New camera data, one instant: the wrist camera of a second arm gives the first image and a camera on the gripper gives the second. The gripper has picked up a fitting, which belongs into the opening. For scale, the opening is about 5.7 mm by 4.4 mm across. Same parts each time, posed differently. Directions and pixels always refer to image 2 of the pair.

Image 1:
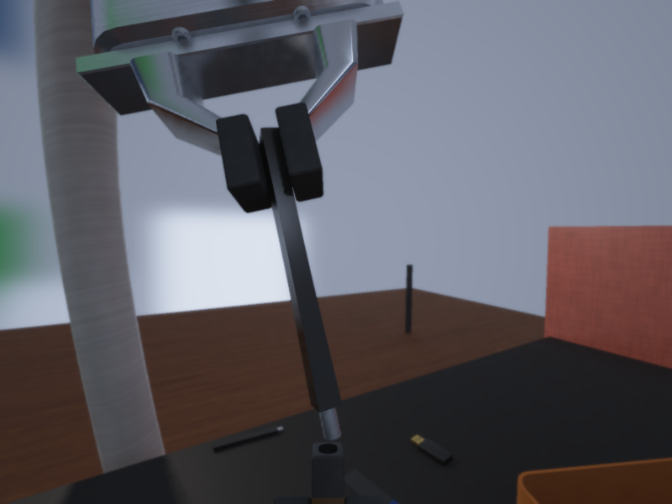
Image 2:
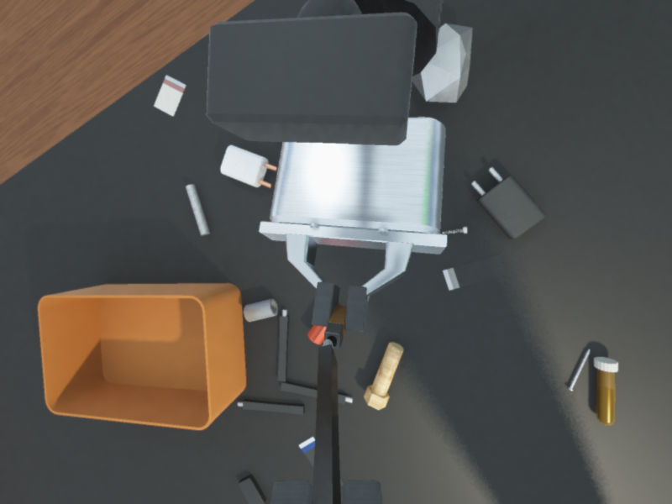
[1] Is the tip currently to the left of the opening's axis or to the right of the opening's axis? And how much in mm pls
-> 1 mm left
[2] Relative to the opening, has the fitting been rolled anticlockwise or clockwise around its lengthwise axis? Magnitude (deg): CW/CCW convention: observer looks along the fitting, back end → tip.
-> 16° anticlockwise
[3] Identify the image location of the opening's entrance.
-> x=331, y=341
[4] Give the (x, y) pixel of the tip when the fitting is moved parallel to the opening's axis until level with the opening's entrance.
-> x=329, y=340
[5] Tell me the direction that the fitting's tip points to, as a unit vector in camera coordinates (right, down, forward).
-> [-0.01, -0.33, 0.94]
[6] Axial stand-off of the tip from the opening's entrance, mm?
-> 3 mm

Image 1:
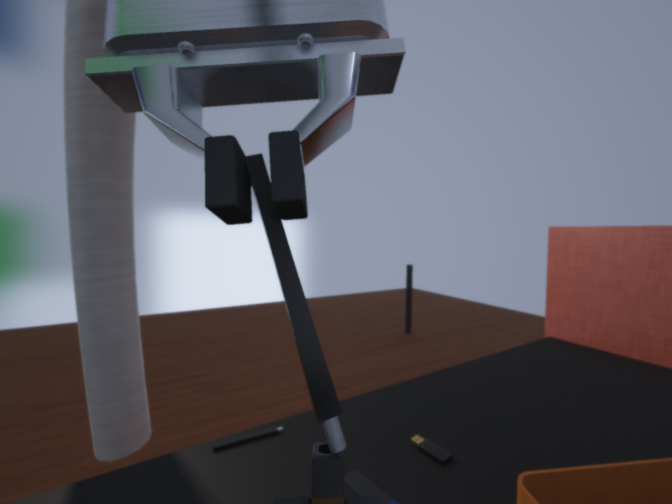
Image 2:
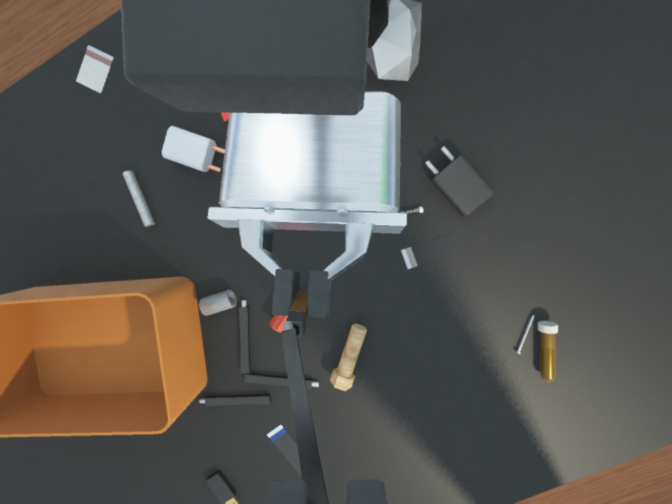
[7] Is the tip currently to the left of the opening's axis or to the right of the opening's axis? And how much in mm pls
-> 3 mm left
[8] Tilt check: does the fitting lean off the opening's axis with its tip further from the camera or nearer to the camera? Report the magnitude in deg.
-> 3° nearer
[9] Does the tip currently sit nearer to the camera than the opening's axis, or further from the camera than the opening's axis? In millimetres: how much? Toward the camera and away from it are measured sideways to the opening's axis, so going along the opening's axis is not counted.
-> 2 mm nearer
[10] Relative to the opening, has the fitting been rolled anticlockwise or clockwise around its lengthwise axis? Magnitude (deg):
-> 8° anticlockwise
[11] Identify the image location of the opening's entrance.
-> x=294, y=330
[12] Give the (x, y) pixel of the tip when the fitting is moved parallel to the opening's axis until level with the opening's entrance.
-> x=288, y=324
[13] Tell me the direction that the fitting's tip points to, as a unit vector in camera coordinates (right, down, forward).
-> [-0.24, -0.49, 0.84]
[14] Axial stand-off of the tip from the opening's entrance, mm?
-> 1 mm

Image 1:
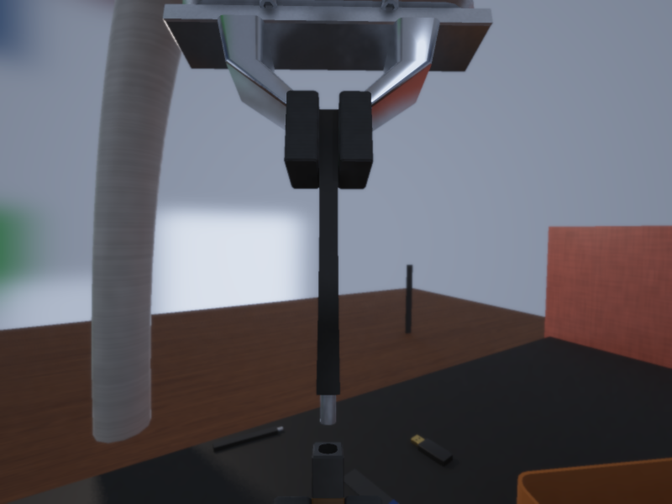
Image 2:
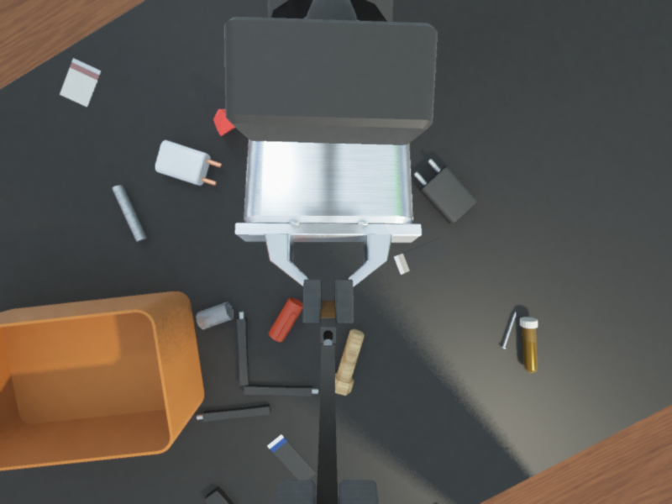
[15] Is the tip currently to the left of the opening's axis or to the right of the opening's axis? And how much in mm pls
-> 0 mm
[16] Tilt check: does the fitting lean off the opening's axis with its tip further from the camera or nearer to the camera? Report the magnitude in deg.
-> 0°
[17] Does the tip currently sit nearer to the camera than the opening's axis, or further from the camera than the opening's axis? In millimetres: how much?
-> 0 mm
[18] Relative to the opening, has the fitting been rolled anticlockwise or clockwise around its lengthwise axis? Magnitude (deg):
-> 0°
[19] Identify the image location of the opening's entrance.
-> x=328, y=335
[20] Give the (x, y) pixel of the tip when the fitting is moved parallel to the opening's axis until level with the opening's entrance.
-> x=328, y=335
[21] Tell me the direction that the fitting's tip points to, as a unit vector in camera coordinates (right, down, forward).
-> [-0.01, -0.33, 0.94]
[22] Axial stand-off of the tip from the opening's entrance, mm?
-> 6 mm

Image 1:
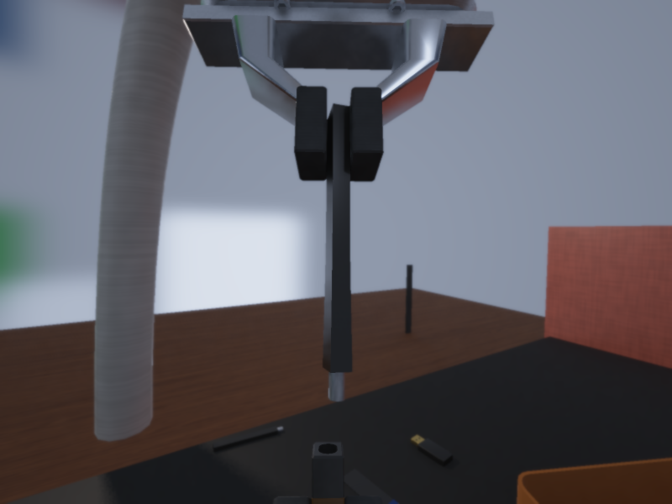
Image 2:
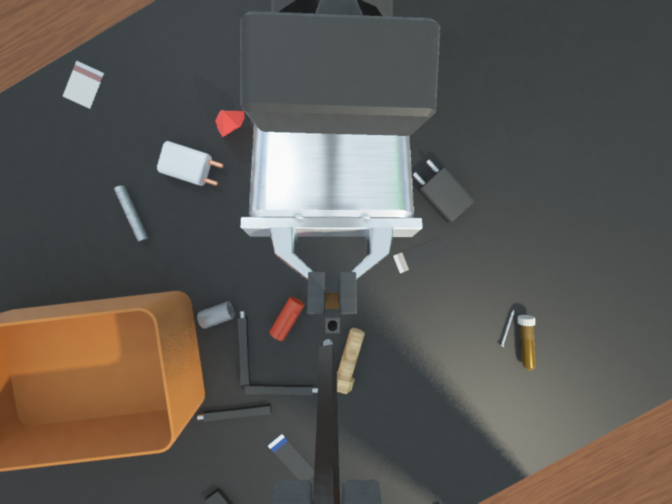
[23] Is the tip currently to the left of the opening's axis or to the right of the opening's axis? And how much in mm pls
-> 2 mm left
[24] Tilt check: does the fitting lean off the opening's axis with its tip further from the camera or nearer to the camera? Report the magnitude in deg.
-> 1° nearer
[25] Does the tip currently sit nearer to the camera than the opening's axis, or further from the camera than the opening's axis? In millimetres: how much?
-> 2 mm further
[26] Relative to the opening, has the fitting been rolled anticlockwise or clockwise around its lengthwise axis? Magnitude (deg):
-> 13° anticlockwise
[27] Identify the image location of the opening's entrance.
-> x=332, y=325
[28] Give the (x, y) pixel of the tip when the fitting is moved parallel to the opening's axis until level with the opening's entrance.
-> x=327, y=330
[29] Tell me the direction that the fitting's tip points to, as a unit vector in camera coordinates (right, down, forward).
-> [-0.01, -0.33, 0.94]
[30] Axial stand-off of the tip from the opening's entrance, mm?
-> 10 mm

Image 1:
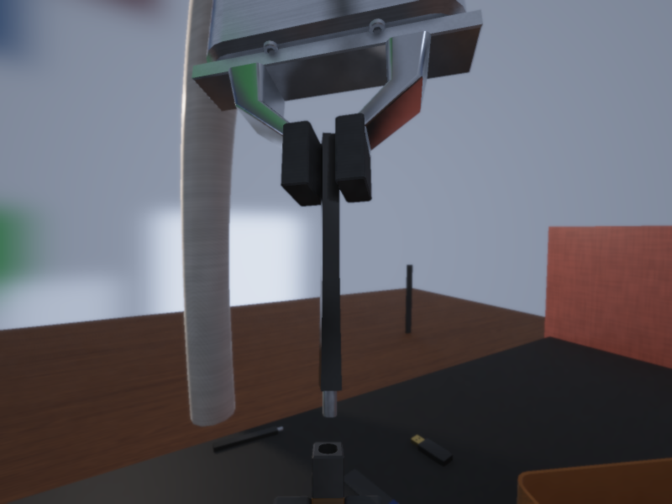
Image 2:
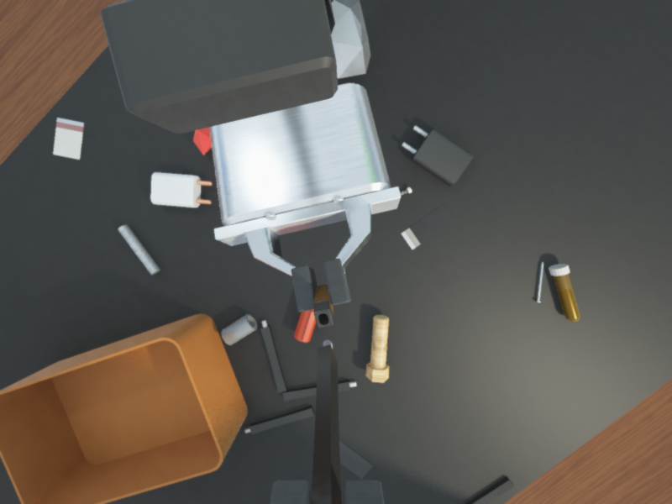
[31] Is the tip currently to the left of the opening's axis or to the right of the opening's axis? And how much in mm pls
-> 2 mm right
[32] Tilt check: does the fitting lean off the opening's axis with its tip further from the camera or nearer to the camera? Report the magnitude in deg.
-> 0°
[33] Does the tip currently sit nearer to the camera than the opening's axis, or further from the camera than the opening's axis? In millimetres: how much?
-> 10 mm further
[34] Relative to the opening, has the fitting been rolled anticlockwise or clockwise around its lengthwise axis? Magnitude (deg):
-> 5° anticlockwise
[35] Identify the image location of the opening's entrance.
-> x=323, y=319
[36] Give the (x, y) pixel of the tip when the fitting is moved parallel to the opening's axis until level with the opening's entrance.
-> x=327, y=338
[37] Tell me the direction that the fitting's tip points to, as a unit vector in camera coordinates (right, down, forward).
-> [-0.01, -0.33, 0.94]
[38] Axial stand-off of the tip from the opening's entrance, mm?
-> 4 mm

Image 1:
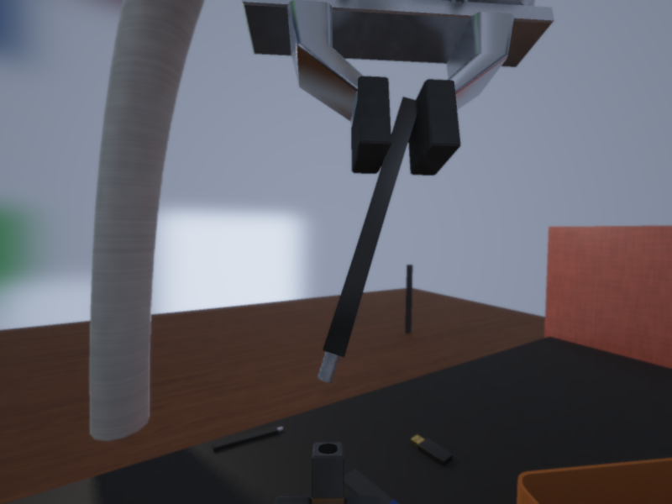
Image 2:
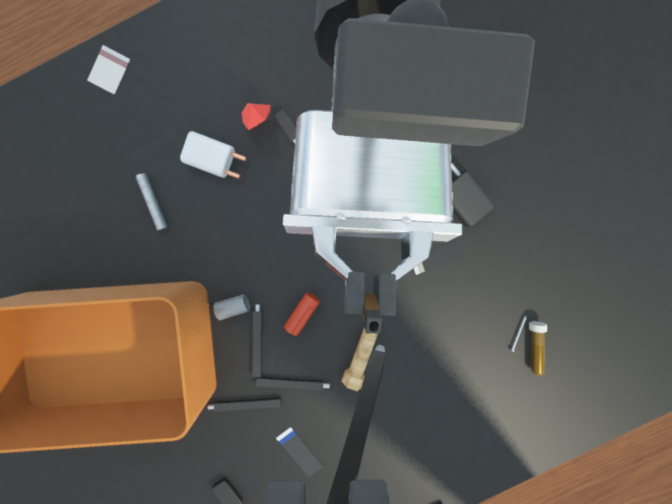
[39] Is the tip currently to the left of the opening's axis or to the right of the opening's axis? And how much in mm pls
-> 0 mm
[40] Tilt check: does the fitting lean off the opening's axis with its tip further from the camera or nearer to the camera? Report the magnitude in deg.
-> 5° further
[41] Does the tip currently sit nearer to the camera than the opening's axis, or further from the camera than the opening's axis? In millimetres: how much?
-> 2 mm further
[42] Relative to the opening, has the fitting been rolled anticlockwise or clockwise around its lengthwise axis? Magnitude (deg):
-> 1° clockwise
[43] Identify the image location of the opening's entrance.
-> x=373, y=326
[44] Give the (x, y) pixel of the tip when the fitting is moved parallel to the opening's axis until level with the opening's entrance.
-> x=375, y=329
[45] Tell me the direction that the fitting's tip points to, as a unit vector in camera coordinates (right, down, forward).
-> [0.30, -0.31, 0.90]
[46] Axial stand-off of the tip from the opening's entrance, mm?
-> 15 mm
